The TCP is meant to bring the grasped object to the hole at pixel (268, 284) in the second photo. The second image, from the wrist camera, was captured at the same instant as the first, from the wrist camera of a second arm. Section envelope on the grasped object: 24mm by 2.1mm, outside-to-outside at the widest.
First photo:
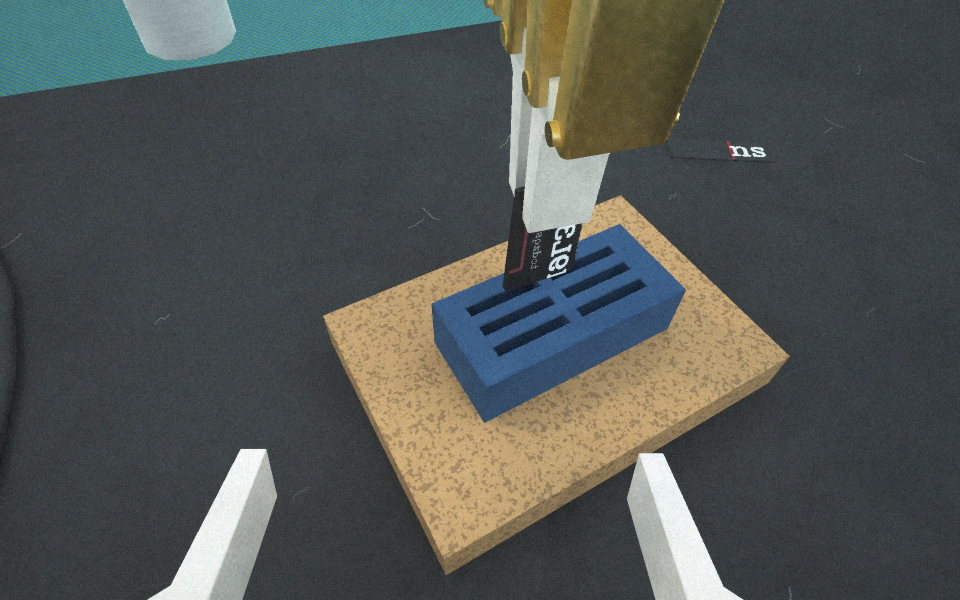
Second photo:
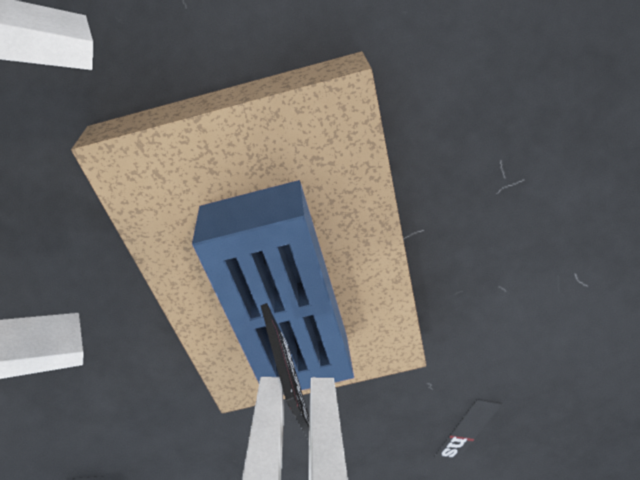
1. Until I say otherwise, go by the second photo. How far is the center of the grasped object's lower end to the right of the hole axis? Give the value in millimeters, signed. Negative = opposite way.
2
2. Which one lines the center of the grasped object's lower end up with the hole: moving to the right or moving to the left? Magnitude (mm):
2 mm left
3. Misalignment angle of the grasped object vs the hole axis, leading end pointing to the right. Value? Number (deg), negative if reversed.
-11.3
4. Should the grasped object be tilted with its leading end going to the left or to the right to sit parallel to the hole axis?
Right
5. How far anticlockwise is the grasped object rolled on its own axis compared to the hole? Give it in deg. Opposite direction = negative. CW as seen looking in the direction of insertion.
0.9
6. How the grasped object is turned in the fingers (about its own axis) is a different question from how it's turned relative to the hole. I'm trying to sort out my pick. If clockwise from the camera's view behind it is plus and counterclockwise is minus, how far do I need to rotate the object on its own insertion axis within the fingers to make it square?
15.8°
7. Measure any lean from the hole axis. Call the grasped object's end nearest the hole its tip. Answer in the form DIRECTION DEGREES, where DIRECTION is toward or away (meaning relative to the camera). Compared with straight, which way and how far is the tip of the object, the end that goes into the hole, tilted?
toward 6.2
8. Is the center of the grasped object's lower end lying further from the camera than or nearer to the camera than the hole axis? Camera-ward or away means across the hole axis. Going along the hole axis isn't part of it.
Further
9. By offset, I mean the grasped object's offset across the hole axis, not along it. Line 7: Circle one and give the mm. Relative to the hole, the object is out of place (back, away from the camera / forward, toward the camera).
Back, away from the camera, 6 mm
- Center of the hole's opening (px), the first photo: (517, 314)
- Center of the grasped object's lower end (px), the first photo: (538, 279)
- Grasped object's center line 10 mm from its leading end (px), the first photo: (543, 251)
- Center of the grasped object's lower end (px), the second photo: (275, 327)
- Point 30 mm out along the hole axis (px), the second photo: (269, 355)
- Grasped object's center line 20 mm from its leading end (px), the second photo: (290, 382)
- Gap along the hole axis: 14 mm
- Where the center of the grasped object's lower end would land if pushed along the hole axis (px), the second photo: (274, 297)
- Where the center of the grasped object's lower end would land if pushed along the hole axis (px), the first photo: (534, 307)
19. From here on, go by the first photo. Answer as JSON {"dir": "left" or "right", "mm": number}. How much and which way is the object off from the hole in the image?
{"dir": "right", "mm": 5}
